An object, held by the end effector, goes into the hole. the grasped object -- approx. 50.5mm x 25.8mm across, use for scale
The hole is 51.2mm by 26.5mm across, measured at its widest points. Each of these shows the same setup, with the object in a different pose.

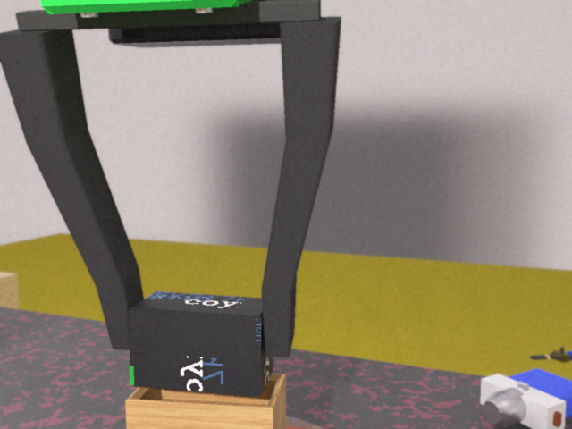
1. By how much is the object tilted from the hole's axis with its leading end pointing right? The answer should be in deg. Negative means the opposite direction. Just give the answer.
-1
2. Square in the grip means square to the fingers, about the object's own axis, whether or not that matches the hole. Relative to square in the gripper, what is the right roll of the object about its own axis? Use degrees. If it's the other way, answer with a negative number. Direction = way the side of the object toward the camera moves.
-1
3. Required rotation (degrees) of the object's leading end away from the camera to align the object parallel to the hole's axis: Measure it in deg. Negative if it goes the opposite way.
0
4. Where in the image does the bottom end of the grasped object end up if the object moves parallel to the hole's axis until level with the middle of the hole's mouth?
[204, 392]
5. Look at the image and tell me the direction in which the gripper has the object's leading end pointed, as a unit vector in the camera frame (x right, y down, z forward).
[-0.02, 0.99, 0.13]

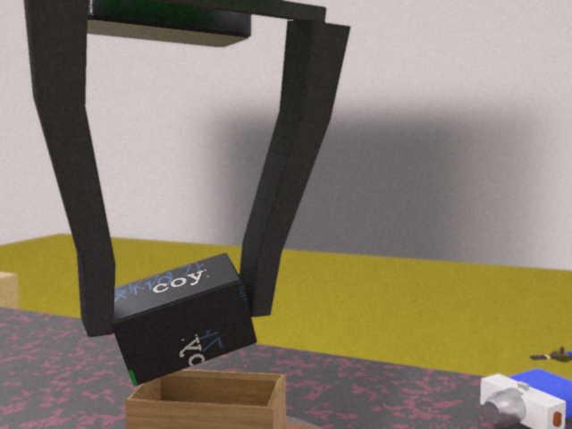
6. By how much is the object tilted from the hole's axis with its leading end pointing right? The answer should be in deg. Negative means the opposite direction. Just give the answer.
12
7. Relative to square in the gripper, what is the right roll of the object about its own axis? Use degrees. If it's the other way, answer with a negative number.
-8
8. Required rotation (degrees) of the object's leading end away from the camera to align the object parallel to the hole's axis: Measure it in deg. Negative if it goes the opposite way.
-17
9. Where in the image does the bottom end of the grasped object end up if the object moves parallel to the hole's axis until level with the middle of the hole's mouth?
[192, 380]
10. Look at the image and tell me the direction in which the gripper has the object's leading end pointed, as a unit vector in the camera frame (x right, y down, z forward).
[0.17, 0.88, 0.43]

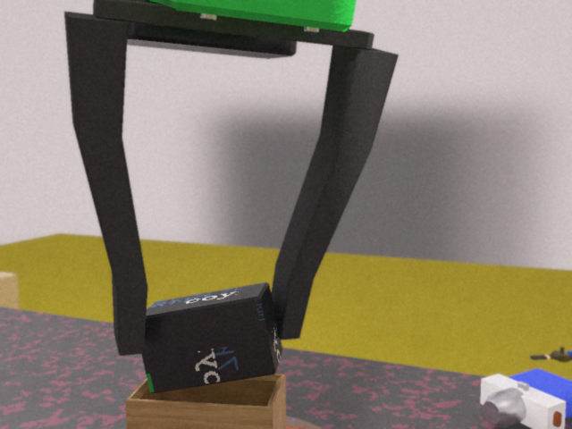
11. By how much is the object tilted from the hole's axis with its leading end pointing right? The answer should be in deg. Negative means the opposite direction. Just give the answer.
11
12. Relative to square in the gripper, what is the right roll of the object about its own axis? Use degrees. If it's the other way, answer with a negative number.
-29
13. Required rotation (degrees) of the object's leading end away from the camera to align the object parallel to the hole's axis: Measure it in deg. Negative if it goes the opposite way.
3
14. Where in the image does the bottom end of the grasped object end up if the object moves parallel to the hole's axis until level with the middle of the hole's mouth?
[220, 384]
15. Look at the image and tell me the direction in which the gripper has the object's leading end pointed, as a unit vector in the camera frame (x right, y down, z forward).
[0.20, 0.98, 0.09]

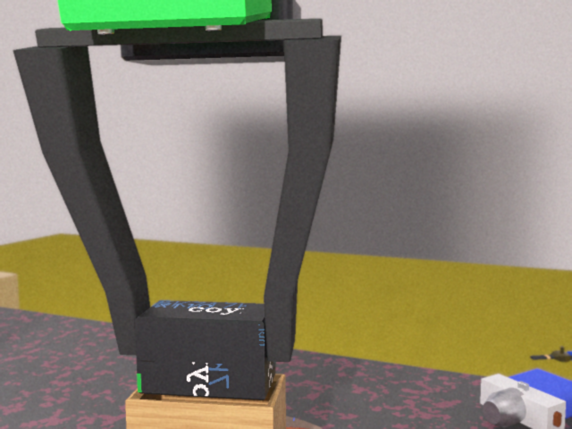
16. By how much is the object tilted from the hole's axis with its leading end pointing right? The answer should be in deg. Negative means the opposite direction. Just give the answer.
0
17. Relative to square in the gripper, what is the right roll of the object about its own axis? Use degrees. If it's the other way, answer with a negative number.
0
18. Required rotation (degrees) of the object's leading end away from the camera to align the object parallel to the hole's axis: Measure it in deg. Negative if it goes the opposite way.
0
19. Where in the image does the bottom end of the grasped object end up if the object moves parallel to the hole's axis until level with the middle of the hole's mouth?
[209, 386]
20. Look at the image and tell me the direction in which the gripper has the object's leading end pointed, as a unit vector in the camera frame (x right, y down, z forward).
[0.01, 0.99, 0.12]

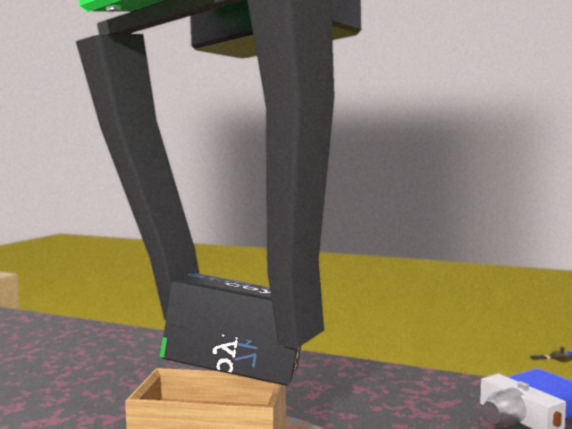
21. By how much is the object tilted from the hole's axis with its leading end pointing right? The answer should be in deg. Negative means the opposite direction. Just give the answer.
-11
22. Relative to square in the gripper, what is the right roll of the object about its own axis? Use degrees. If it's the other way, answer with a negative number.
33
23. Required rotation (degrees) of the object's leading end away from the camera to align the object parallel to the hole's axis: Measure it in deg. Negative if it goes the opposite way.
4
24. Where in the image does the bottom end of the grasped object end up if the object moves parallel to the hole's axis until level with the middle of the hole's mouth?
[231, 391]
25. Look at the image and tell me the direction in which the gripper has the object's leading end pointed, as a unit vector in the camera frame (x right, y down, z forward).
[-0.17, 0.99, 0.03]

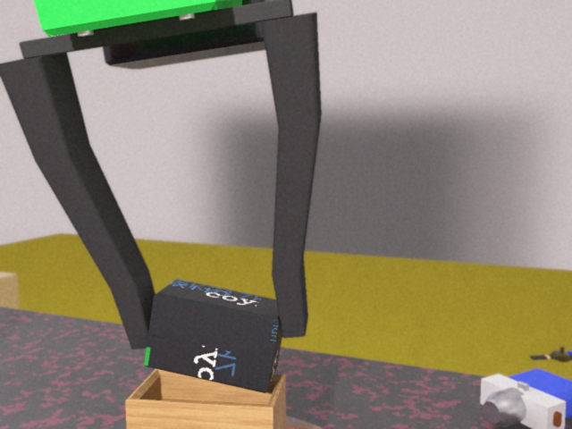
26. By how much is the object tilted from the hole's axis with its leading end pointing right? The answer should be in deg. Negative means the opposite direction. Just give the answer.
-10
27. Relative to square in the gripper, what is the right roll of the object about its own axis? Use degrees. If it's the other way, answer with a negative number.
0
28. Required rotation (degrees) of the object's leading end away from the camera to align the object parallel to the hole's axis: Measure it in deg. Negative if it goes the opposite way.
-2
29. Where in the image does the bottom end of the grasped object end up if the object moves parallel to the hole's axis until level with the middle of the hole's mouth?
[213, 379]
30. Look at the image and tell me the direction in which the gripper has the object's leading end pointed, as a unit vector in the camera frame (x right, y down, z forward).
[-0.17, 0.98, 0.14]

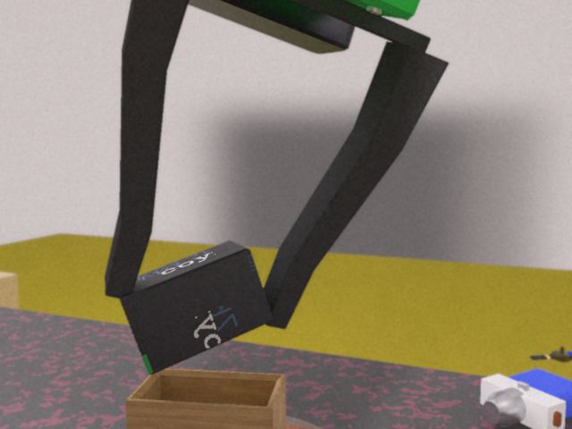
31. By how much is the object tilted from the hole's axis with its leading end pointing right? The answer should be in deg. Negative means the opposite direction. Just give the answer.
17
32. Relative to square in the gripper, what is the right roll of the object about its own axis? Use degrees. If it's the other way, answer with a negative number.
-1
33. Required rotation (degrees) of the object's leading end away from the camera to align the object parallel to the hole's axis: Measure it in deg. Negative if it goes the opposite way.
-2
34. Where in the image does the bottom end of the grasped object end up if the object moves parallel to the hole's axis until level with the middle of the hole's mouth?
[207, 389]
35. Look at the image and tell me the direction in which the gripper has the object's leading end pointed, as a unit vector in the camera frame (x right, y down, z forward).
[0.30, 0.93, 0.19]

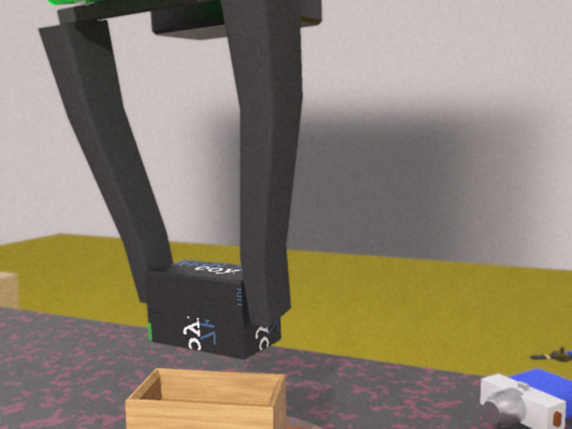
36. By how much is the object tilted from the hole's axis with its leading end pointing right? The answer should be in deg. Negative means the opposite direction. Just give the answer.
2
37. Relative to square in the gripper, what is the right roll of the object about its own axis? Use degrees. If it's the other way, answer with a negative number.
0
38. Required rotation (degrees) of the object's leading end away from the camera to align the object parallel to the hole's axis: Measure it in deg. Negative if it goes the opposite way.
0
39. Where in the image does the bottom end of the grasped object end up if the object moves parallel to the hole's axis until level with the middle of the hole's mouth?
[215, 374]
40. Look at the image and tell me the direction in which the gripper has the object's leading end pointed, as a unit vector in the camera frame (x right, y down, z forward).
[0.04, 0.99, 0.12]
